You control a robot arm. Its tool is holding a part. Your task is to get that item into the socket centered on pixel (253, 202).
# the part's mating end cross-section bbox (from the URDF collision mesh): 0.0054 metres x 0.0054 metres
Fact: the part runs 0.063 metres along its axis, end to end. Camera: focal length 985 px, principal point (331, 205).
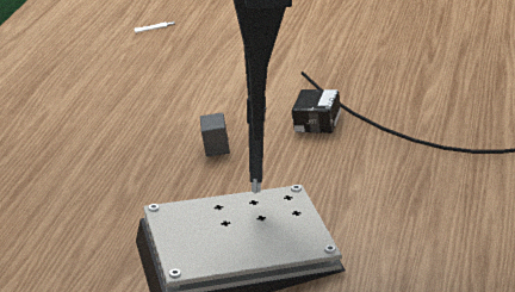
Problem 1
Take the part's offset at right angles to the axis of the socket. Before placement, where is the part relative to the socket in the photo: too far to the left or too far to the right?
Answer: It's too far to the right.
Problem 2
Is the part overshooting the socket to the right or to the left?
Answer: right
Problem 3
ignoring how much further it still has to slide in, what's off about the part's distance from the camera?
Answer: it's too close
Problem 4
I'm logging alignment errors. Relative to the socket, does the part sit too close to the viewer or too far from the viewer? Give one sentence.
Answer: It sits too close to the viewer.
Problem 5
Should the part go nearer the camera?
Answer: No
